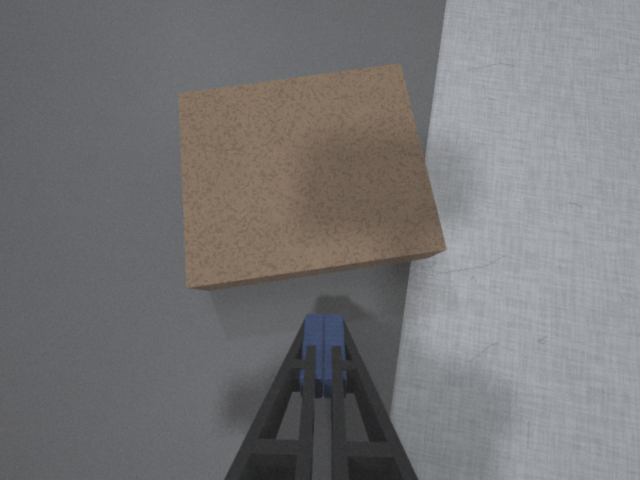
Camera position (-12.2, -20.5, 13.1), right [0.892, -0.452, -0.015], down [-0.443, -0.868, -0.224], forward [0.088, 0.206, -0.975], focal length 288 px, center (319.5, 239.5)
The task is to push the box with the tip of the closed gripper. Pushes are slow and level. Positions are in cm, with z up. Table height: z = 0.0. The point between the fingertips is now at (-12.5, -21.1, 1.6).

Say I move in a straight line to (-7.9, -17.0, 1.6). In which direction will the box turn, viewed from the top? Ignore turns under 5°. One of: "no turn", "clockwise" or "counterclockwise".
counterclockwise

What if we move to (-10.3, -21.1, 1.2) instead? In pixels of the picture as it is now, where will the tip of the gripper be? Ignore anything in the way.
(371, 297)

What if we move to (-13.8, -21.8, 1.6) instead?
(300, 358)
